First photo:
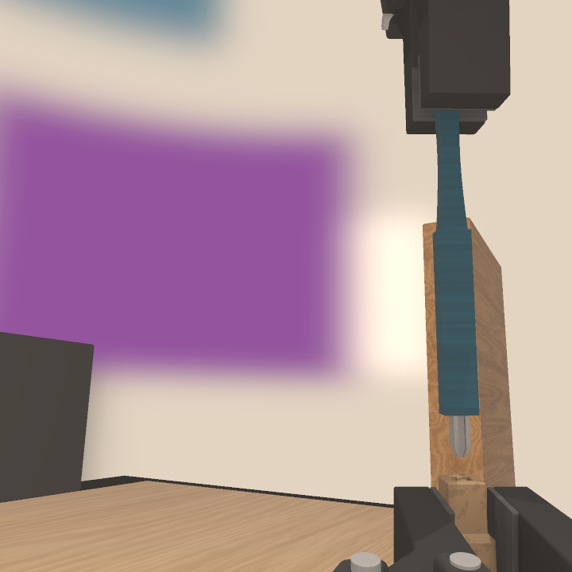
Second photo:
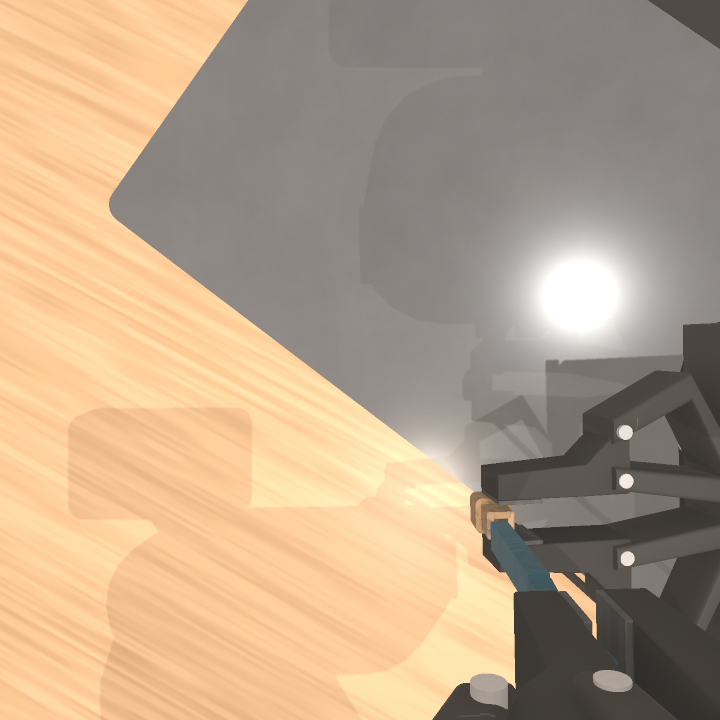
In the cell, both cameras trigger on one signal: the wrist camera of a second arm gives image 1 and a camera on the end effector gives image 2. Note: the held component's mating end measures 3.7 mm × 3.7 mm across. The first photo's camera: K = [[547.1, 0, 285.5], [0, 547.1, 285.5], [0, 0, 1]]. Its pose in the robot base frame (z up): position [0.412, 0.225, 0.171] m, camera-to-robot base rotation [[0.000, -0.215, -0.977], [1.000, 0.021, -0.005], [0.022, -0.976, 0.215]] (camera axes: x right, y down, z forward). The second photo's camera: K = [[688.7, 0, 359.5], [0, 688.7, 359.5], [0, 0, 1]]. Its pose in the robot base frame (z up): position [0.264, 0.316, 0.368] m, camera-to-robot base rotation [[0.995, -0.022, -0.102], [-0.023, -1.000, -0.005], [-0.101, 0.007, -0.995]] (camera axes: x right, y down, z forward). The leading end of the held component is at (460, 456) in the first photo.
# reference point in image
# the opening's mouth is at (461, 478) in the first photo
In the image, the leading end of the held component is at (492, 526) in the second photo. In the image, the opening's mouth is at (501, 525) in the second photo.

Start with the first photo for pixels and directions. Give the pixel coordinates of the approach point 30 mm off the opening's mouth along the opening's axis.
(456, 342)
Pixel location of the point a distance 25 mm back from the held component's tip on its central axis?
(456, 347)
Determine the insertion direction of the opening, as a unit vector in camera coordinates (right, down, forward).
[0.00, 0.99, -0.11]
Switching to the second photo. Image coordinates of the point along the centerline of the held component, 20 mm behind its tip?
(507, 546)
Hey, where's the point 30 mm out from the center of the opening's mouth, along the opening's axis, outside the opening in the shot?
(525, 556)
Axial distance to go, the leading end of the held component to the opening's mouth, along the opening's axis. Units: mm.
4.0 mm
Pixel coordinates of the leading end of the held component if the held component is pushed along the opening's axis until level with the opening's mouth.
(490, 522)
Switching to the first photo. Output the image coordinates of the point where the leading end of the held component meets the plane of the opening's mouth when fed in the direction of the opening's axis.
(461, 474)
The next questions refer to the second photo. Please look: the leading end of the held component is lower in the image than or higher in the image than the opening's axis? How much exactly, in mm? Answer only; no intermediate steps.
1.0 mm higher
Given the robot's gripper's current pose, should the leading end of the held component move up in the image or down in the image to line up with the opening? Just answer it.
down
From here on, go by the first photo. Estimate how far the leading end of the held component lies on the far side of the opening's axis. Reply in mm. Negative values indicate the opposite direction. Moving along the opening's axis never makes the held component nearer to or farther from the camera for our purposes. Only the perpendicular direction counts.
3.5
